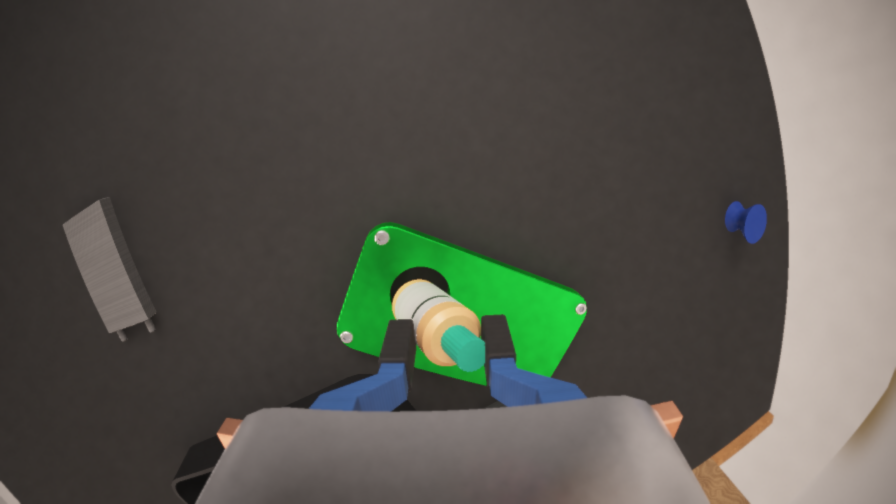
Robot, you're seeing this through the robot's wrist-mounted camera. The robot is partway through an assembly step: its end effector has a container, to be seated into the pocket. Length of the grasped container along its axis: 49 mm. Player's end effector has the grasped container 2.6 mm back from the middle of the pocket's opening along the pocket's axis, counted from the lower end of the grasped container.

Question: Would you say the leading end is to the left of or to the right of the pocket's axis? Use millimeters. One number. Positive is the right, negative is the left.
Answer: -2
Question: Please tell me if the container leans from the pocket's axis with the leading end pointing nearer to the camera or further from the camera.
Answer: further
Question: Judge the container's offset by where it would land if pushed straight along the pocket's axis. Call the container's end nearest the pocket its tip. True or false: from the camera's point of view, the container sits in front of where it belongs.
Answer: False
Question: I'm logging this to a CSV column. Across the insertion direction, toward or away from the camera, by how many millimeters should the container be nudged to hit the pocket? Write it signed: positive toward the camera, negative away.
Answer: 2
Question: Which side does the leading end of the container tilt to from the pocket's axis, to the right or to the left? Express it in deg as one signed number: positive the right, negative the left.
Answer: -16.9
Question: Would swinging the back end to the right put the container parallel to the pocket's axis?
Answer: no
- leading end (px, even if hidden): (415, 303)
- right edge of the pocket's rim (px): (450, 291)
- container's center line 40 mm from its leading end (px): (459, 343)
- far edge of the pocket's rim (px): (423, 321)
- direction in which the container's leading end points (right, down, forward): [-0.40, -0.18, 0.90]
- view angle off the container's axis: 26.5°
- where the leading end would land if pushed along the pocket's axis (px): (415, 300)
